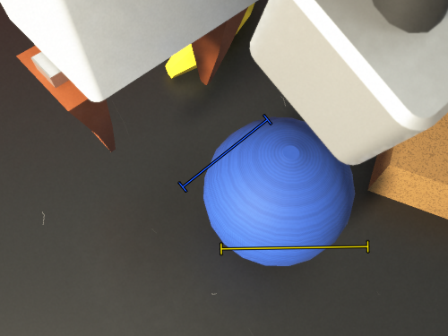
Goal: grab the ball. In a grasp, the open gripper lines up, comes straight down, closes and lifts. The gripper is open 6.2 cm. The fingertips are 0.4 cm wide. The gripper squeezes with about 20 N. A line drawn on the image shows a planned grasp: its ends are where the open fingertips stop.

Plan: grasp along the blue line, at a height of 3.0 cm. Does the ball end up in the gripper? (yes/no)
no
